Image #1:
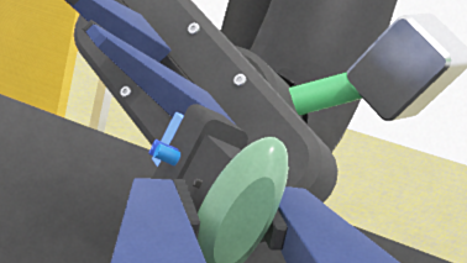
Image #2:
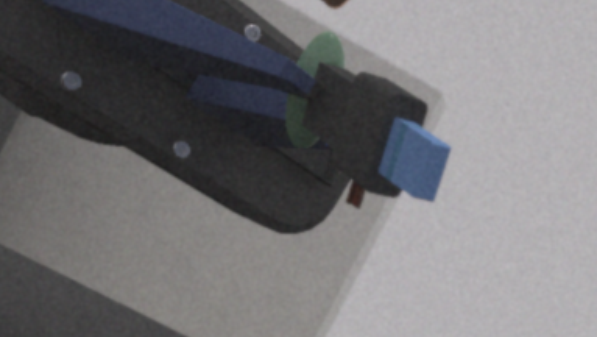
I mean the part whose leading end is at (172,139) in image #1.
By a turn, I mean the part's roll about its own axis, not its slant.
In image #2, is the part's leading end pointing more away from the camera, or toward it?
toward
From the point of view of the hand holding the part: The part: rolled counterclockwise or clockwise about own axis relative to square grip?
clockwise
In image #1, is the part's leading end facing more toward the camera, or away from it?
away
